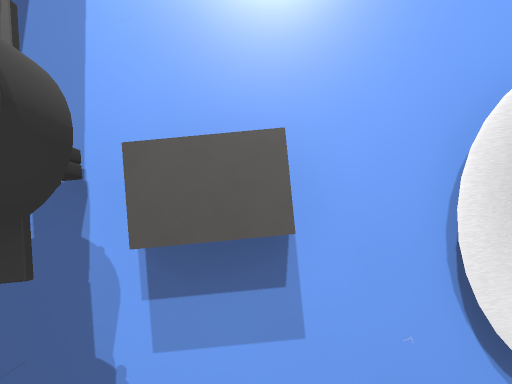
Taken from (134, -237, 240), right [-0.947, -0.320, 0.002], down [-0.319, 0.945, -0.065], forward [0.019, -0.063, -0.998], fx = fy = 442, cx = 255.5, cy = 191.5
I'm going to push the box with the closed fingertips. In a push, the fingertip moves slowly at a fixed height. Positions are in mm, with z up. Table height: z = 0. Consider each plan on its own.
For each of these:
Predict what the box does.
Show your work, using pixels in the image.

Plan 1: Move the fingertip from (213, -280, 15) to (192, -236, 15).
Center of mass: (211, 190)
Path: (137, 92) to (146, 186)
Looking along the push, its line passes 33 mm right of the center of mass.
Pushing on the right turns it counterclockwise.
Answer: It slides, and turns counterclockwise by about 25° (seen from above).

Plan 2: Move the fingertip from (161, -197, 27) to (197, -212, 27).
Center of mass: (211, 190)
Path: (173, 281) to (114, 227)
Looking along the push, its line passes 44 mm left of the center of mass.
Pushing on the left turns it clockwise.
Answer: It slides, and turns clockwise by about 20° (seen from above).

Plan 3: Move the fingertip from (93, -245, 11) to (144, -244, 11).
Center of mass: (211, 190)
Path: (336, 231) to (241, 200)
The line of the push goes through the center of mass.
That leaves almost no lever to turn it.
Answer: It slides along with almost no turn.
